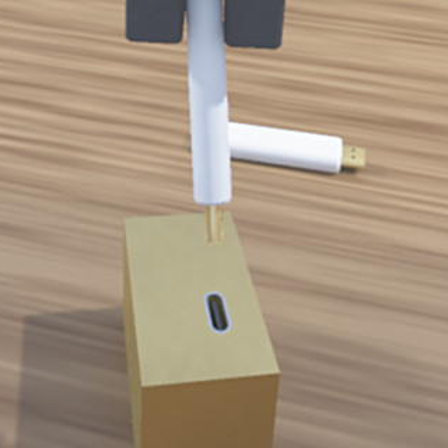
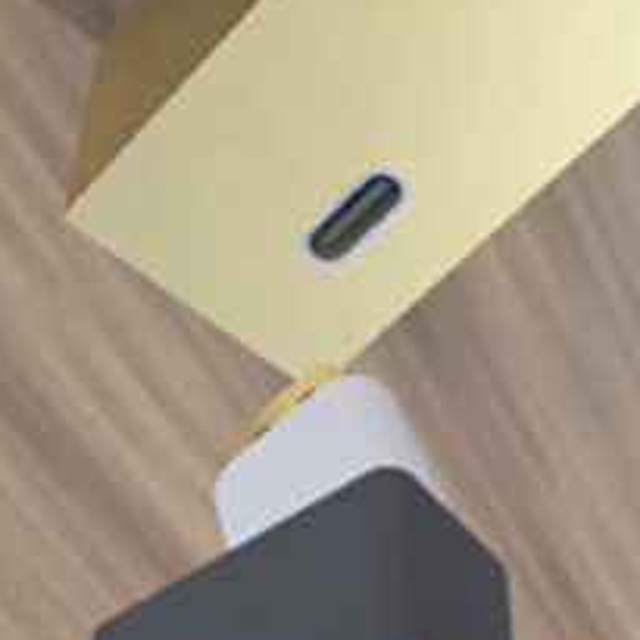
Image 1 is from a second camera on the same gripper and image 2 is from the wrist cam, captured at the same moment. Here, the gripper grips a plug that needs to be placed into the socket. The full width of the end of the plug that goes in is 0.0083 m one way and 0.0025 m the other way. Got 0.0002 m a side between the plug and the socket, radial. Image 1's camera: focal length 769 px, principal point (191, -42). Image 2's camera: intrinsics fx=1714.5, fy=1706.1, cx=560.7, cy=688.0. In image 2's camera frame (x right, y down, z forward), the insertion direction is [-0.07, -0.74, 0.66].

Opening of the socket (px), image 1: (217, 312)
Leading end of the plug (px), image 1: (214, 235)
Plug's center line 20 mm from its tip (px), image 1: (209, 115)
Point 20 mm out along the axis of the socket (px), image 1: (223, 220)
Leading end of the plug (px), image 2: (290, 408)
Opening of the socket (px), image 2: (354, 218)
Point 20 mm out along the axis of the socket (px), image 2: (352, 394)
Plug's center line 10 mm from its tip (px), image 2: (315, 475)
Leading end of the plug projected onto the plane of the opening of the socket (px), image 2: (299, 231)
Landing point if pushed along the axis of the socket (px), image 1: (209, 328)
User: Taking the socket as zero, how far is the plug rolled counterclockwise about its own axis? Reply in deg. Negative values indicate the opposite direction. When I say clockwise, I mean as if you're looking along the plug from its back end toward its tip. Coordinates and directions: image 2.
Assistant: -10.8
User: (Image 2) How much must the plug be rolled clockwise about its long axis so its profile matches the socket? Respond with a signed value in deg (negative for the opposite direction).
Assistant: -10.8
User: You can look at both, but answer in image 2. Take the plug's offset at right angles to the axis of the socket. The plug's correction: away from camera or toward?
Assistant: Toward the camera.
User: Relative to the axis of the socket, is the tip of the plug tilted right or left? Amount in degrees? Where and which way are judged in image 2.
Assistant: 10.1 deg left
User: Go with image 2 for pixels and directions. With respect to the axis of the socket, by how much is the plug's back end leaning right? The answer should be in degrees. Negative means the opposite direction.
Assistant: 10.1
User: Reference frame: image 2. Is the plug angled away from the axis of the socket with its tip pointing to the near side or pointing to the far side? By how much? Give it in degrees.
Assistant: 16.1 deg to the far side
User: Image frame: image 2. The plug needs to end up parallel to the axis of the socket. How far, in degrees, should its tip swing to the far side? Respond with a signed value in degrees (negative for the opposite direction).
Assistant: -16.1
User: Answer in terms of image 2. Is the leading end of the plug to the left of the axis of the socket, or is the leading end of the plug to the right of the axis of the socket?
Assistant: Left
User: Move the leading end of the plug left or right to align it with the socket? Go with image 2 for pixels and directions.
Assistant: Right
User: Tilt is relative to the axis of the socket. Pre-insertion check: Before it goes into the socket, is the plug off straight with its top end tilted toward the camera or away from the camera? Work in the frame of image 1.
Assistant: Its top end is tilted 18.0° away from the camera.
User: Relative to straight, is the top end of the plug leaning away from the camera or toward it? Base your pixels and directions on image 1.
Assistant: It leans 18.0 degrees away from the camera.
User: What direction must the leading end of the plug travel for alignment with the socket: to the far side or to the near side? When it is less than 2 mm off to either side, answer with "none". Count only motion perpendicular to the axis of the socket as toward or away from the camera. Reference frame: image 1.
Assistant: Far side
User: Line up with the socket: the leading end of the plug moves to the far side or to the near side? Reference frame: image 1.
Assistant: Far side
